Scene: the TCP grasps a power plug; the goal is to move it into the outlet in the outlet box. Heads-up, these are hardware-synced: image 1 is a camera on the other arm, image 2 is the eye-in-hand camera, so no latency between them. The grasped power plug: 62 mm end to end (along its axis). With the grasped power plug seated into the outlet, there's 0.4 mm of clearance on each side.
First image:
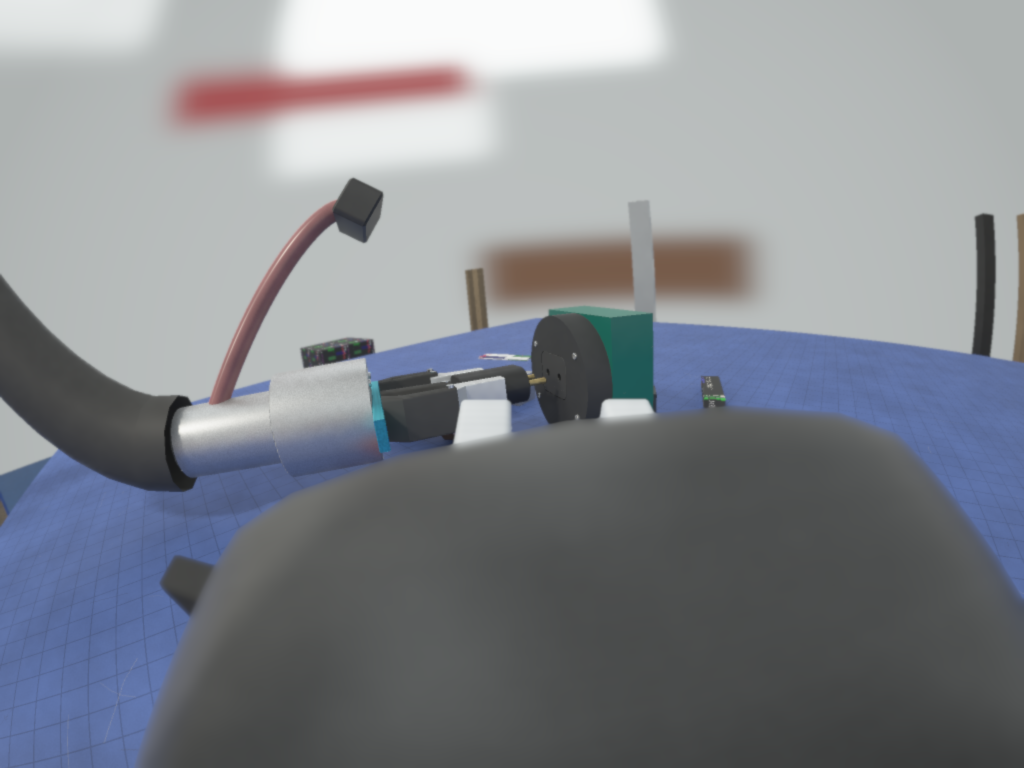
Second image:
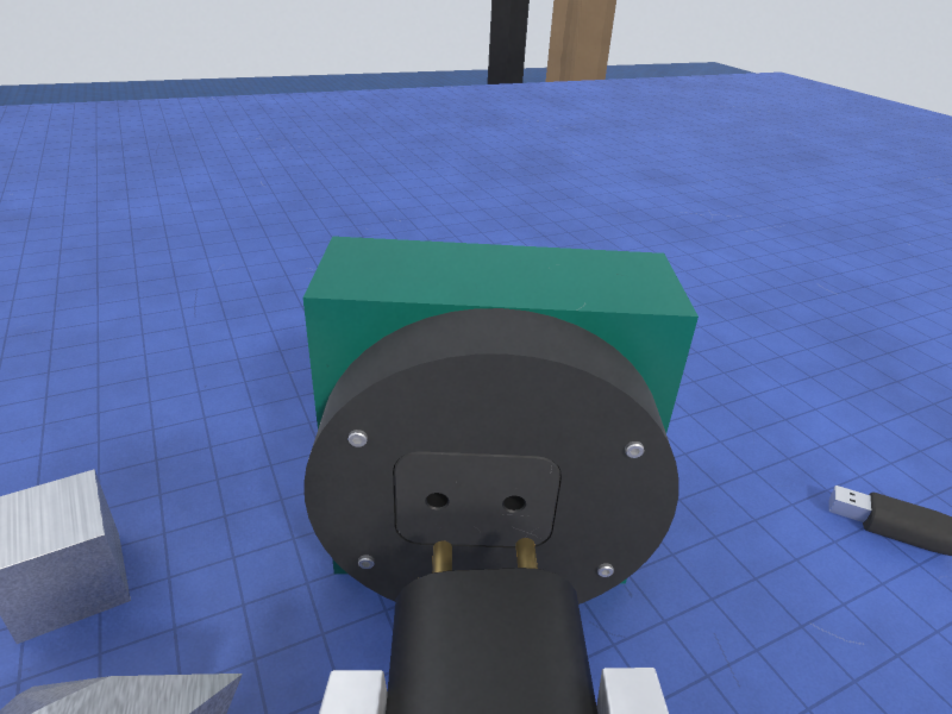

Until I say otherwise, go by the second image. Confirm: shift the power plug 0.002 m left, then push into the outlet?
No. Swing the power plug's tail end 2 deg left, pivoting on its leading end. Twist it 4 deg clockwise, as seen from its tail end. Then make that move, and slide it straight in.

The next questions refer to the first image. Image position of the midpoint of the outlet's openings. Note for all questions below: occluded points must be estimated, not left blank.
x=553, y=374

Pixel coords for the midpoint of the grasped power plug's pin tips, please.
x=539, y=378

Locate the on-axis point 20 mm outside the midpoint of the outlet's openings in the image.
x=528, y=379

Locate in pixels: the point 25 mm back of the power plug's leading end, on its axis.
x=507, y=384

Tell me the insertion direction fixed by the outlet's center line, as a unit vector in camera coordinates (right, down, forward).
[0.93, -0.17, 0.32]

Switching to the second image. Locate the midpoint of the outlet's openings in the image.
x=475, y=502

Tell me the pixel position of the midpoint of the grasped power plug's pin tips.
x=483, y=544

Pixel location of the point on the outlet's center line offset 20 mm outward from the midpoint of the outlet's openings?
x=474, y=570

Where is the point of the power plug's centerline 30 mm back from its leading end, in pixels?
x=489, y=668

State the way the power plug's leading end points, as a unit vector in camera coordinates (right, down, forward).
[-0.04, -0.55, 0.83]

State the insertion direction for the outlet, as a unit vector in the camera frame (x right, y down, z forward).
[0.00, -0.55, 0.83]

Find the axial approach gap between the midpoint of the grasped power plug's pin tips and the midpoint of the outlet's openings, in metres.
0.012 m

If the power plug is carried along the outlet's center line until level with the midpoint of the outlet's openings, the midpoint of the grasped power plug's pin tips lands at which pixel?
x=483, y=504

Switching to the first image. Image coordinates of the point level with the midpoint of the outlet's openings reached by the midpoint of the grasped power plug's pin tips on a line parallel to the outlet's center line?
x=554, y=375

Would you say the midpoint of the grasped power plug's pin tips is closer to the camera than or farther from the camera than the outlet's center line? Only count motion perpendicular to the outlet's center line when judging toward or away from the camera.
closer

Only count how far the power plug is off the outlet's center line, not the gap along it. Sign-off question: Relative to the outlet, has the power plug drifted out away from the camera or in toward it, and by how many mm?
In toward the camera, 2 mm
